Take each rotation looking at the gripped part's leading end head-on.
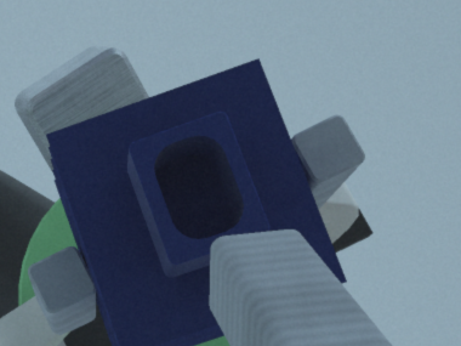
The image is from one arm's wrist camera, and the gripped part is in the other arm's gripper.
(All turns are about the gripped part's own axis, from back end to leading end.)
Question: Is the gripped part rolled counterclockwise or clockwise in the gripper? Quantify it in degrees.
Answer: 8 deg clockwise
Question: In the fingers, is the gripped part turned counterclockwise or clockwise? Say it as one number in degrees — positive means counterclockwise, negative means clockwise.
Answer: -8
